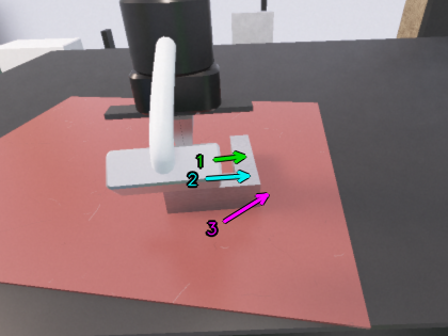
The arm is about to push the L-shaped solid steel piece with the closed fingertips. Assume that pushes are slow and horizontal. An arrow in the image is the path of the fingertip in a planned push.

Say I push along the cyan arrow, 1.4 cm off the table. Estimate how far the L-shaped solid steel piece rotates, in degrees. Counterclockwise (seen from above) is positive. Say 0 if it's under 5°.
0

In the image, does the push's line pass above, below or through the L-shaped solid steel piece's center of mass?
Through it

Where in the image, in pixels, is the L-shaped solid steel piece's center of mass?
(227, 177)

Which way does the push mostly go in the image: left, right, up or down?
right

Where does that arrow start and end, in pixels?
From (206, 178) to (247, 175)
